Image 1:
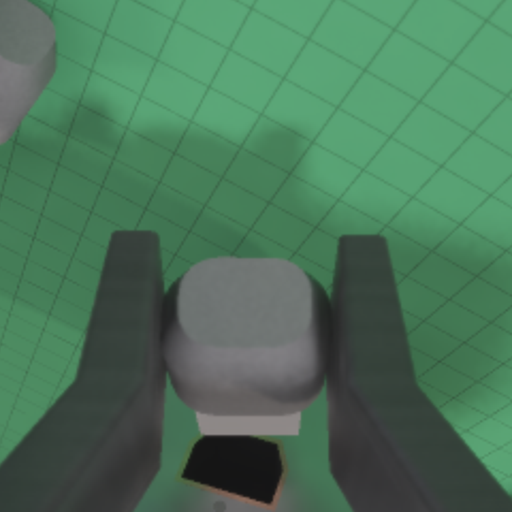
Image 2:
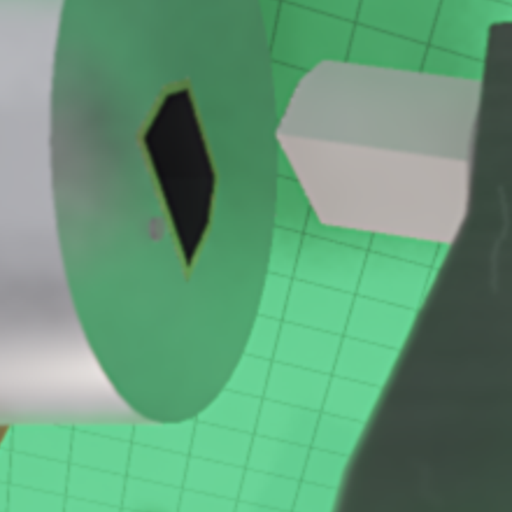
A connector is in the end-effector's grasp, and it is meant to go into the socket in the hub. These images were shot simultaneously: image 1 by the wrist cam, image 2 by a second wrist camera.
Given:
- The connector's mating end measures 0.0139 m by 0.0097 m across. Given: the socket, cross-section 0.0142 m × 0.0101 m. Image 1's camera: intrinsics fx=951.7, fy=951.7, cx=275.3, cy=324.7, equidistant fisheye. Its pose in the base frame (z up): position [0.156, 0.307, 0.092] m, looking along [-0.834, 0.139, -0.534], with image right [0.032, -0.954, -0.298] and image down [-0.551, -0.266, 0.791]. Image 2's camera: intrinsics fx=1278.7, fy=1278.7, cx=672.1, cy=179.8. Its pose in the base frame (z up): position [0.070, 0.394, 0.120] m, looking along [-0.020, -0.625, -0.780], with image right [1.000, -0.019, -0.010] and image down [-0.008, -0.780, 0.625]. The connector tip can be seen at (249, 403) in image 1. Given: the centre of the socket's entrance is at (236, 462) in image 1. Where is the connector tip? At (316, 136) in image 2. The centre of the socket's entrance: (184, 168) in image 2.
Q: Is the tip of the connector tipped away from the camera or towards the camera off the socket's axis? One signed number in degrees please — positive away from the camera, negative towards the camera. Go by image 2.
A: 7
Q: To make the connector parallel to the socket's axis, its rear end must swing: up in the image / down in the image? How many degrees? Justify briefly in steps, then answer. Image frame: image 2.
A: Tip at (316, 136)
10 mm back along its center line: (423, 151)
If it were straight, that would be at (428, 135)
The difference has a component of 16.2 px down in the image
At about 11.27 px/mm, that's 16.2 / 11.27 = 1.4 mm
Its rear end leans asin(1.4 / 10) = 8° that way, so its tip points up in the image
So: Up, 8°
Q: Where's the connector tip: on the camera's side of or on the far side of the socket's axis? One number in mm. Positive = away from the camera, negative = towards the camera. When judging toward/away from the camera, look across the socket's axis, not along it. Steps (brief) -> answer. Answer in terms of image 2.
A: Image 2: tip at (316, 136), socket at (184, 168)
Image 1: tip at (249, 403), socket at (236, 462)
Let g be the gap along the axis, d the offset away from image 2's camera, and s the offset downward in image 2
s ≈ -2.8 mm
In image 2 it looks 11.1 mm out along the axis: 0.93 g + 0.37 d = 11.1
In image 1 it looks 2.0 mm across the axis (right is positive): 0.83 d + 0.56 s = 2.0
Solving: g = 10.2 mm, d = 4.3 mm
So: 4.3
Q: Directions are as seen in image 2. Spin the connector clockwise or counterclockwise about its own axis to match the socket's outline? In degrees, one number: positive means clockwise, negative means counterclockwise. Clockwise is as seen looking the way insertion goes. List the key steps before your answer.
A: Across its tip, its midline runs from (297, 180) to (335, 93)
Matched to the socket, that would run from (293, 169) to (338, 105)
So it's rolled about 17° counterclockwise
So: 17
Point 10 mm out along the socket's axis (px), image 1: (236, 432)
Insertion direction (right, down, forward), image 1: [-0.03, 0.55, 0.83]
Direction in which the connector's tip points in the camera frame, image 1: [-0.01, 0.38, 0.92]
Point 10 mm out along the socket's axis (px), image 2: (299, 167)
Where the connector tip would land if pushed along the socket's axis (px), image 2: (203, 137)
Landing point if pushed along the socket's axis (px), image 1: (249, 435)
